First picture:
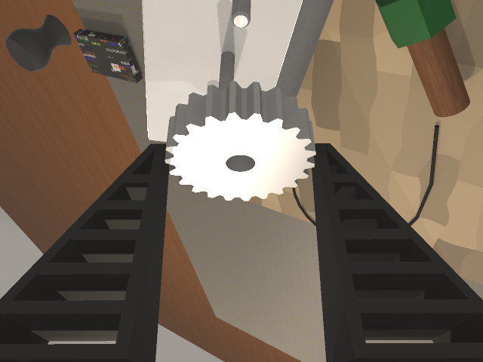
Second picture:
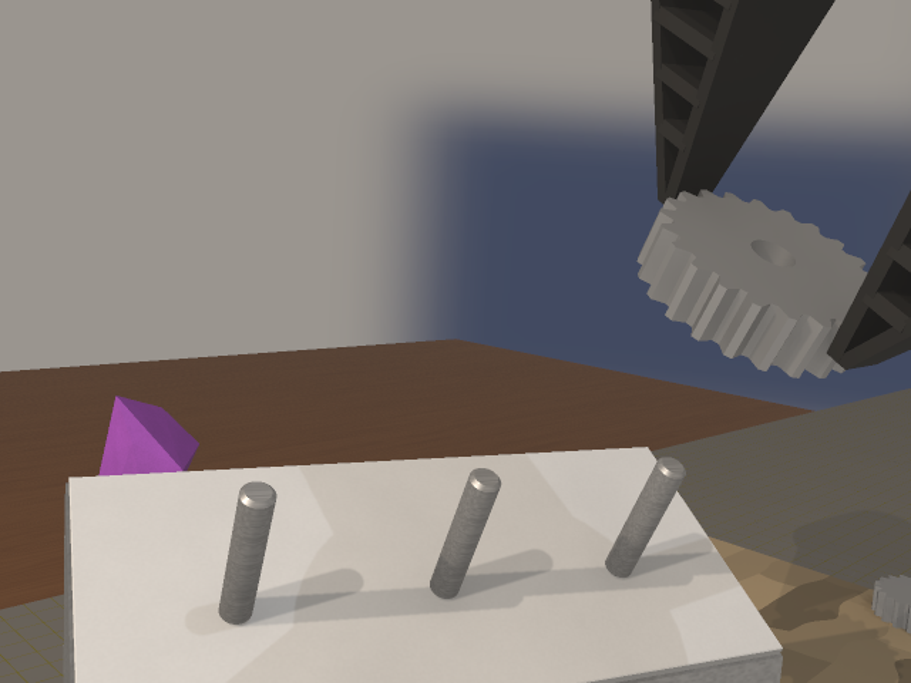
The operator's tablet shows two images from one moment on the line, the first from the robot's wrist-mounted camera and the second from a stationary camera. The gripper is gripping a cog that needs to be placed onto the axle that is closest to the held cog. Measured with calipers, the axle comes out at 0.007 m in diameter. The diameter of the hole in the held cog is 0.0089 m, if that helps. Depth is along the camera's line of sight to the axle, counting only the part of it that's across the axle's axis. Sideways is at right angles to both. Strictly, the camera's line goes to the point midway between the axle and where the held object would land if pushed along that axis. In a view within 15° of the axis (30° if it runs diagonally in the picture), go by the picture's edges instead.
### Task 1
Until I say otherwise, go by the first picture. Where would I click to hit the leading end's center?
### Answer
[240, 133]
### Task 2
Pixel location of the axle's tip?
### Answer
[240, 21]
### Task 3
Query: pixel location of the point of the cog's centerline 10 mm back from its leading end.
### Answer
[240, 159]
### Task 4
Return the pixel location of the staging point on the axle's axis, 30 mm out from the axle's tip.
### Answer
[238, 79]
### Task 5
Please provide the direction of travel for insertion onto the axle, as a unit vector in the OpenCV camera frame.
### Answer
[0.03, -0.84, 0.54]
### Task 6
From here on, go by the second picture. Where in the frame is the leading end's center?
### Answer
[745, 301]
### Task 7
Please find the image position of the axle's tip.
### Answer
[673, 465]
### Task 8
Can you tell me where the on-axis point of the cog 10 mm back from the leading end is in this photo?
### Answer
[769, 259]
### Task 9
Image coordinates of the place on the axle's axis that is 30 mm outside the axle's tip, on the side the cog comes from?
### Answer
[728, 363]
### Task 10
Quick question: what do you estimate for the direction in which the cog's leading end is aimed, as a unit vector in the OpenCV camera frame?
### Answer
[-0.27, 0.77, 0.58]
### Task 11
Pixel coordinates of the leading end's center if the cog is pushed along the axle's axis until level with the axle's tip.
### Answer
[655, 473]
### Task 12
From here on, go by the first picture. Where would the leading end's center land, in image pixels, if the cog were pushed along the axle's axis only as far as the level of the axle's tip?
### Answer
[244, 36]
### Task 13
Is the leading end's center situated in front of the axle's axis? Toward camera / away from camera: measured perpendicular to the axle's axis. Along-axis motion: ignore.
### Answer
no
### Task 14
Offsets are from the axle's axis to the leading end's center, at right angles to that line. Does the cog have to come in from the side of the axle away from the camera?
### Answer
Yes
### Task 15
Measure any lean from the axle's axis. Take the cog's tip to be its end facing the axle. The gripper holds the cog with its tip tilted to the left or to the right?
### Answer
The tip is tilted to the left.
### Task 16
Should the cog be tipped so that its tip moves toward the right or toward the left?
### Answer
Its tip should move toward the right.
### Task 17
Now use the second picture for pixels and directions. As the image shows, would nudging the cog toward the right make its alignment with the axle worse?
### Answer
No
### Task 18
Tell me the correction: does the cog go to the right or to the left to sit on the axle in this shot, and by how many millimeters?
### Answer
To the right, 3 millimeters
